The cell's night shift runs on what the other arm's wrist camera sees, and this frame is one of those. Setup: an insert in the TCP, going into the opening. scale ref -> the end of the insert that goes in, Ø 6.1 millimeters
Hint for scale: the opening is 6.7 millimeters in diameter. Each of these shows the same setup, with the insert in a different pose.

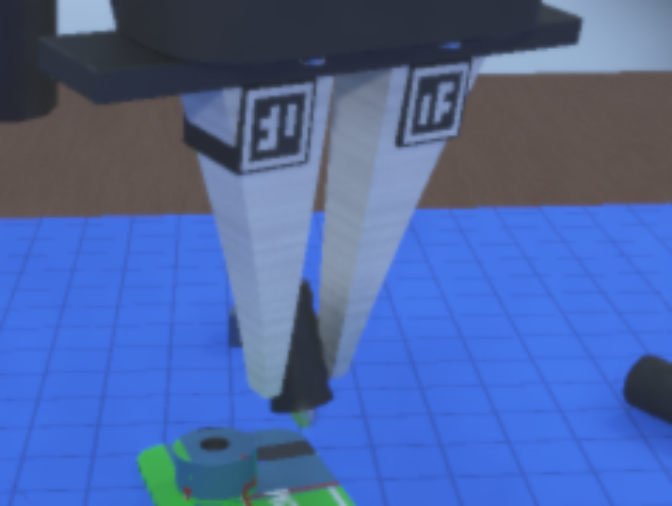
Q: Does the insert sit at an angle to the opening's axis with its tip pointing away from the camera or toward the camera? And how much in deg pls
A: toward, 10°
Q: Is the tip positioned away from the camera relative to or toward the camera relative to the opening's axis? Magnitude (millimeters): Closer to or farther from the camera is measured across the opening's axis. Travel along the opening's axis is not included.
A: away, 6 mm
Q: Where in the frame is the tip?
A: (306, 426)

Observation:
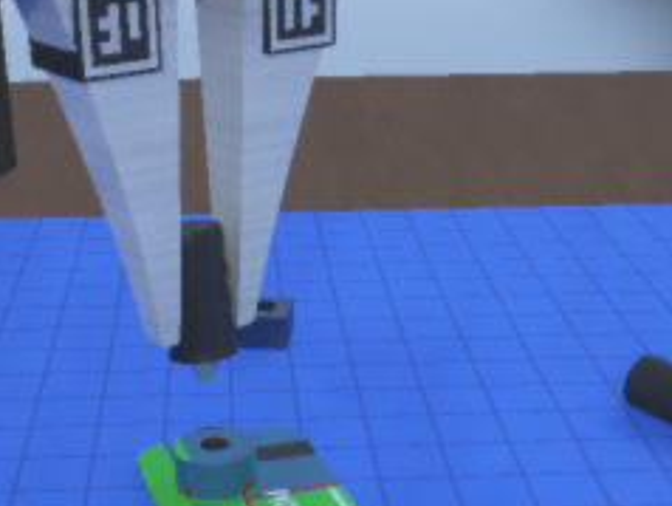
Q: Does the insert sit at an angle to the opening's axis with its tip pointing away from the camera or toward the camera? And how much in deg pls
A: toward, 6°
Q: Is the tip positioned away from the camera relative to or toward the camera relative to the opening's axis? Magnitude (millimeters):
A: toward, 5 mm
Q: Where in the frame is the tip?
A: (206, 379)
